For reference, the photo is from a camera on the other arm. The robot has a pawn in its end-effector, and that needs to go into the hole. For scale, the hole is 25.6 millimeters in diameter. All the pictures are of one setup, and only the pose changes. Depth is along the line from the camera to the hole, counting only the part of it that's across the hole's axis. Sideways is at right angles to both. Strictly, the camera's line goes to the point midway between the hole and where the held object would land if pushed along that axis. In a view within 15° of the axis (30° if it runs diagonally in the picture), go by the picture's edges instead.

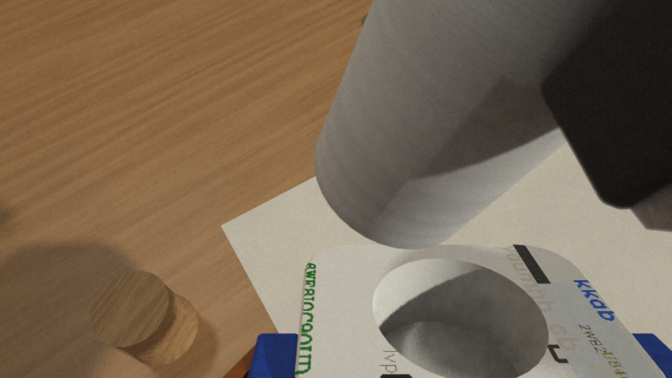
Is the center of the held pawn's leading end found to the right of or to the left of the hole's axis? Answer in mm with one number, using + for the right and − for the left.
-11
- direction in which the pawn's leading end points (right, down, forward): [-0.26, 0.50, 0.83]

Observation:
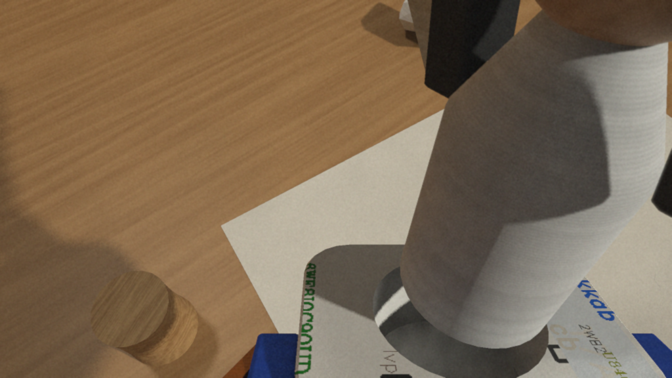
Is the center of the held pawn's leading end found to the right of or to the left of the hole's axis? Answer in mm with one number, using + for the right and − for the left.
+1
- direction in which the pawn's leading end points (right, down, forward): [-0.07, 0.73, 0.68]

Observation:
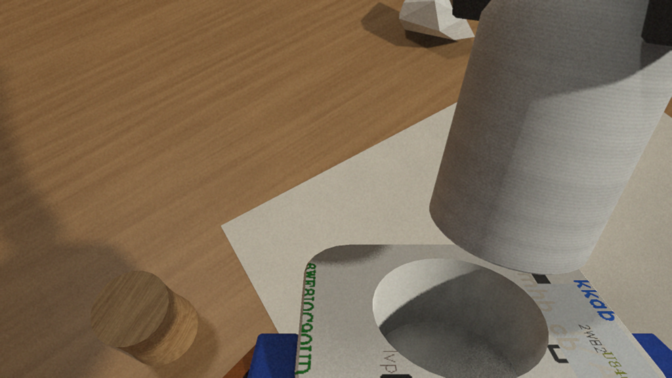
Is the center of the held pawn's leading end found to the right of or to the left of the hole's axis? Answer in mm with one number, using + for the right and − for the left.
+4
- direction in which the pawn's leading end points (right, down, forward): [-0.12, 0.87, 0.47]

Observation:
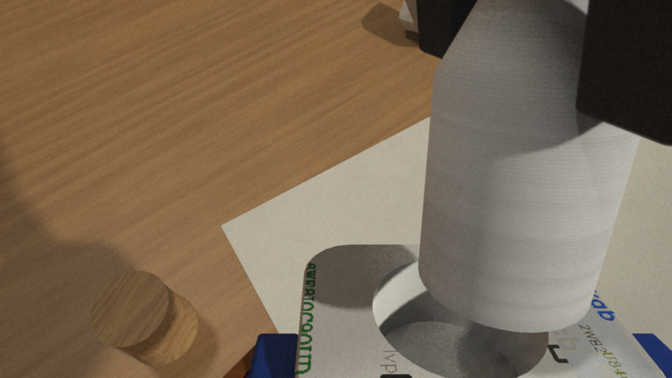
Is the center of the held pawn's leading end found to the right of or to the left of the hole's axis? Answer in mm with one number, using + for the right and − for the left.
+5
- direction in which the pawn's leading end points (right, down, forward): [0.02, 0.91, 0.41]
